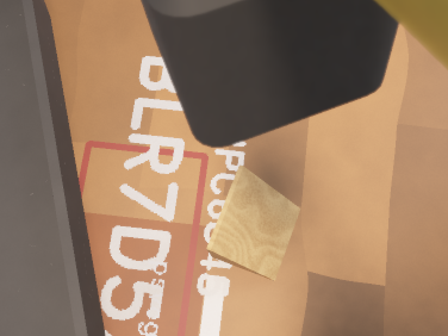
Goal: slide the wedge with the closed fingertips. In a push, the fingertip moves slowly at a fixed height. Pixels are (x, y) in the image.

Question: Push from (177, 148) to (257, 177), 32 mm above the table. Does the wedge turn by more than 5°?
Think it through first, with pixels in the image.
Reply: In the image, it goes mostly right.
The center of mass is at (248, 225). Projected to the push's height, it's at (249, 219).
The push's line passes above the center of mass.
Pushing right, above the center of mass, turns it clockwise.
Answer: Yes
